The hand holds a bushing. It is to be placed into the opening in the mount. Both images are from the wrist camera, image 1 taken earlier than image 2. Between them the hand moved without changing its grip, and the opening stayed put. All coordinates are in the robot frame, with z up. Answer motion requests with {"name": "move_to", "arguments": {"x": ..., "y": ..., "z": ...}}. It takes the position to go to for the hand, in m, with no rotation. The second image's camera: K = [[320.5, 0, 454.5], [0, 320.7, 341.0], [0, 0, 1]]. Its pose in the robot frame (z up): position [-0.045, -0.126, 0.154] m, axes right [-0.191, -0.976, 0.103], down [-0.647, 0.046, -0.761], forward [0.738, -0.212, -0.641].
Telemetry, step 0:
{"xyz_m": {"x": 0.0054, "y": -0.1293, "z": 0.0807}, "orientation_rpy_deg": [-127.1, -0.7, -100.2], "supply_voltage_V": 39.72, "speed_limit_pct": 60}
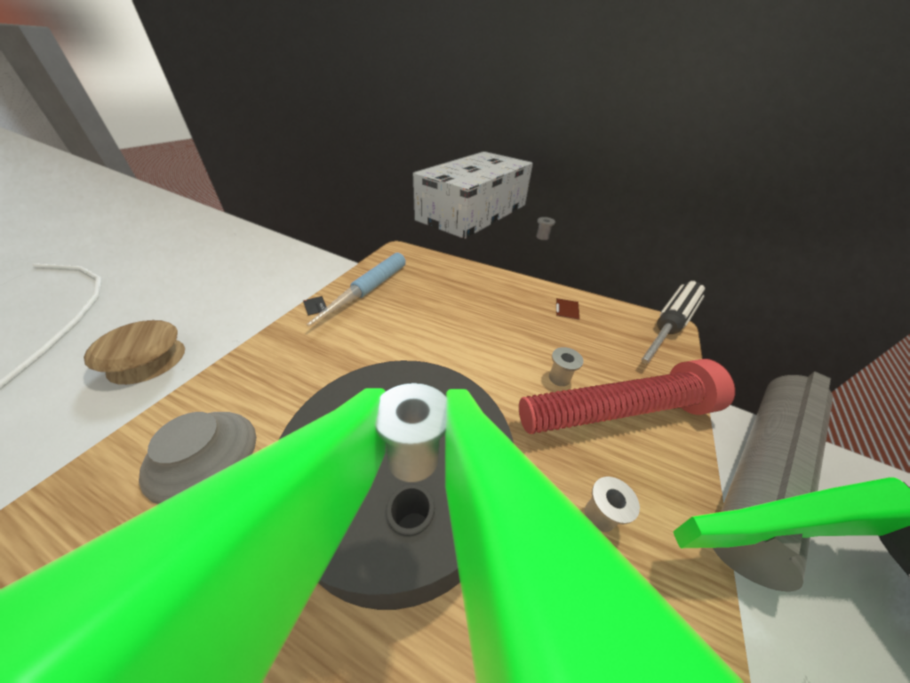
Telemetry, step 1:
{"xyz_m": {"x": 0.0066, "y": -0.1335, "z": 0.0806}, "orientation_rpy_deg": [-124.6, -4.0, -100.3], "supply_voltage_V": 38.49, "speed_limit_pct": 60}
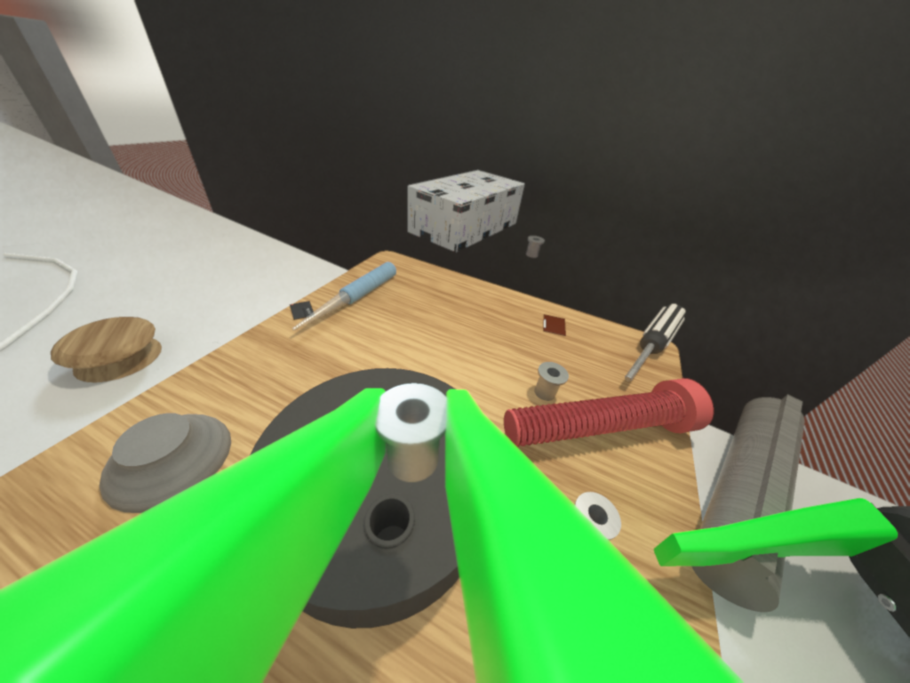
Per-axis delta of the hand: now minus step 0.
{"x": 0.0012, "y": -0.0042, "z": -0.0001}
